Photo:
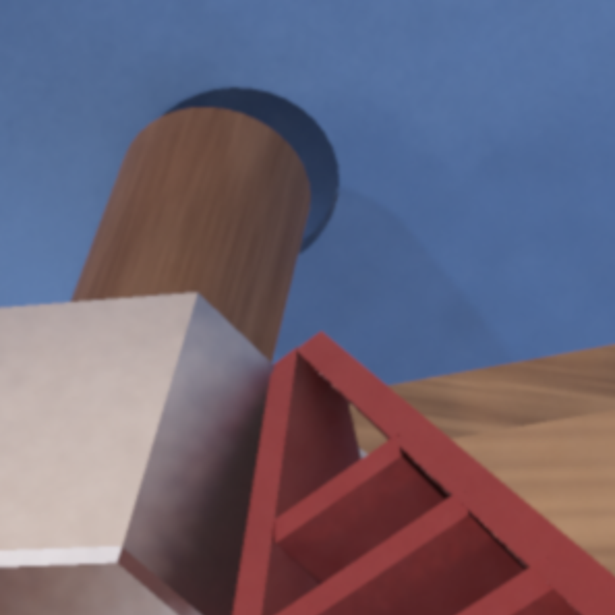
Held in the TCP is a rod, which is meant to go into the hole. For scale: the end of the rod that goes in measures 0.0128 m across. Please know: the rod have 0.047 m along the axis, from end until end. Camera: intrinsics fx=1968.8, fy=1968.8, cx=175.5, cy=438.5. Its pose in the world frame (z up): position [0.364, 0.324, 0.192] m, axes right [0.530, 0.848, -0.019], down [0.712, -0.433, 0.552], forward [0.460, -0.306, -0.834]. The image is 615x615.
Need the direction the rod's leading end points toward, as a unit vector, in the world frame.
[-0.04, 0.23, -0.97]

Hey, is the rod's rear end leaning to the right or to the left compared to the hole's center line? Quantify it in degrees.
Left, 10 deg

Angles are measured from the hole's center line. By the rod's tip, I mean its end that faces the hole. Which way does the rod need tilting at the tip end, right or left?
Left

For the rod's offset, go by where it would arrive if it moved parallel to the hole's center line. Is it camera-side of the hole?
Yes.

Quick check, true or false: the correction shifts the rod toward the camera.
False

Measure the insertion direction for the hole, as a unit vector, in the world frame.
[0.00, 0.00, -1.00]

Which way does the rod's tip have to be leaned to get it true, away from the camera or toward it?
Away

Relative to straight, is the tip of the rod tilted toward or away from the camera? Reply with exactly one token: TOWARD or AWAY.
TOWARD

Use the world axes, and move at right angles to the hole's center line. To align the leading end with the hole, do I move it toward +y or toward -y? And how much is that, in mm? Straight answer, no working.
+y, 0.4 mm

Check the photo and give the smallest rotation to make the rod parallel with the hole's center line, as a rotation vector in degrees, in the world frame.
[-13, -2, 0]
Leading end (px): x=215, y=189
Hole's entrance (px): x=235, y=184
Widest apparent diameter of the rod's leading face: 192 px
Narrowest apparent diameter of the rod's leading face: 155 px
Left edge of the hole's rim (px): x=131, y=184
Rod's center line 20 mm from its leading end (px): x=155, y=383
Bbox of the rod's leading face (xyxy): [121, 107, 310, 267]
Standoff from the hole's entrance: 3.8 mm
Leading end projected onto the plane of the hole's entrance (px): x=215, y=165
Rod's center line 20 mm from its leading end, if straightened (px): x=214, y=343
